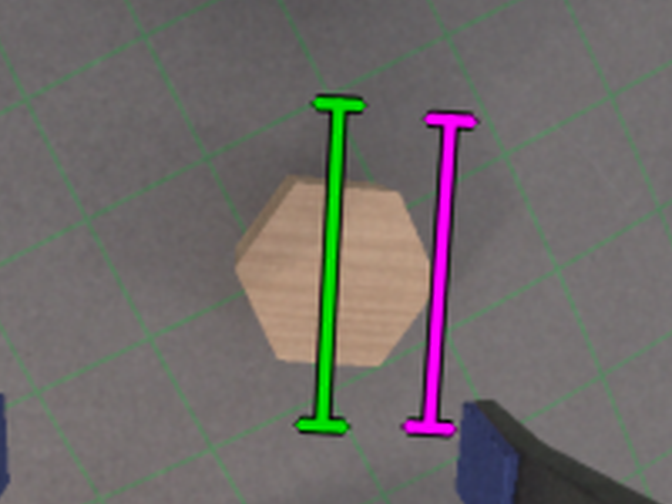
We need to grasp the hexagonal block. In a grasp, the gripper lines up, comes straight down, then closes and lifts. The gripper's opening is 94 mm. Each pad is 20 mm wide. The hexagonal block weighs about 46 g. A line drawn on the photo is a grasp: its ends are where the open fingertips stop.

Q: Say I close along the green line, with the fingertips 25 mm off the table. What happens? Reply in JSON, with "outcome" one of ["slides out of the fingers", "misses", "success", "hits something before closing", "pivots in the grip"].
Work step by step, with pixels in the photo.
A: Open fingertips: (322, 425) and (339, 104)
Way in: clear.
The fingers overlap it by 14 mm from their tips.
Width at the pads: 48 mm
Once gripped, the pads press on it head-on.
Weight: about 46 g
Center of mass: (330, 265), 0 mm horizontally from the middle of where it's gripped
The pads can hold that.
Answer: {"outcome": "success"}
